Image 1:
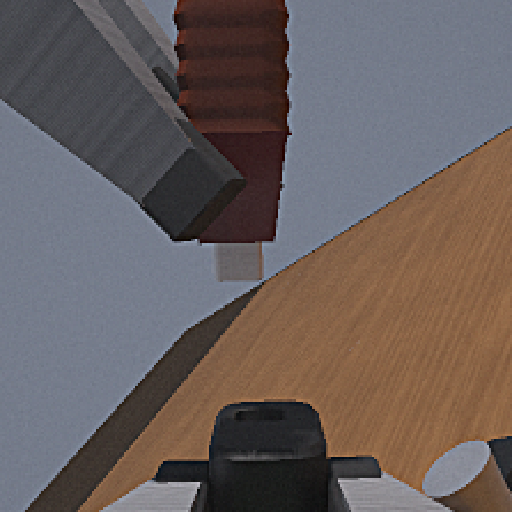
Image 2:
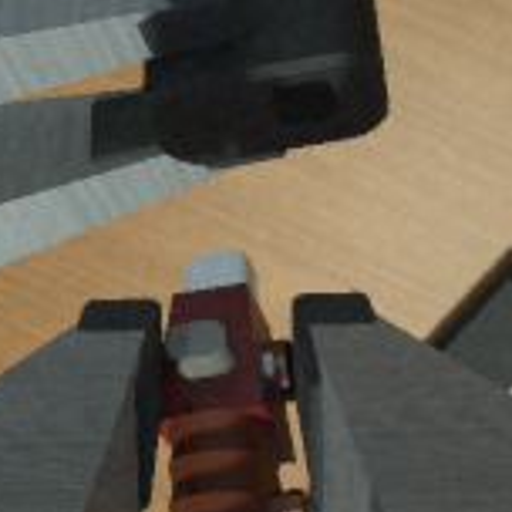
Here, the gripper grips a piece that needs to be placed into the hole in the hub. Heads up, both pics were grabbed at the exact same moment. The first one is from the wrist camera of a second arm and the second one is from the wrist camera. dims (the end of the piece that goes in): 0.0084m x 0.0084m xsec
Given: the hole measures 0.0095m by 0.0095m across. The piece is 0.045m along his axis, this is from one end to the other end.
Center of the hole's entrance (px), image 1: [260, 414]
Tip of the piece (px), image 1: [238, 279]
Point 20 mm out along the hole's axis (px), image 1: [257, 310]
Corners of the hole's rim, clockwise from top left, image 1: [235, 408], [284, 407], [285, 420], [234, 421]
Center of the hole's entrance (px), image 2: [304, 105]
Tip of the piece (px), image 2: [221, 268]
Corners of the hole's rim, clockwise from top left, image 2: [265, 91], [330, 79], [342, 118], [280, 129]
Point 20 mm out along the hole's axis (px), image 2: [314, 219]
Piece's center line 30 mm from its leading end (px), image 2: [227, 491]
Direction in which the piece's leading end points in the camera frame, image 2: [-0.04, -0.78, 0.62]
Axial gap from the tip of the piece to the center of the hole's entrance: 27 mm
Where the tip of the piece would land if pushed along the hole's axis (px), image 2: [217, 108]
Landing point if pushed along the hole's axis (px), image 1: [242, 432]

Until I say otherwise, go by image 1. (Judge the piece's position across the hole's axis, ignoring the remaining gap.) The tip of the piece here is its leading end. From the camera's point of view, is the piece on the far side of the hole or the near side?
The near side

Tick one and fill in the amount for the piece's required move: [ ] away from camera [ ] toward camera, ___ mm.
Away from camera, 12 mm

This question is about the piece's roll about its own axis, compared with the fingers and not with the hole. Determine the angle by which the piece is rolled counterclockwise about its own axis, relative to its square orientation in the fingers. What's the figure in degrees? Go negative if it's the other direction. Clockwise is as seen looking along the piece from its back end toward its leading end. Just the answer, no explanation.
14

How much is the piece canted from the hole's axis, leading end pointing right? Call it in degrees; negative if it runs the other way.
0
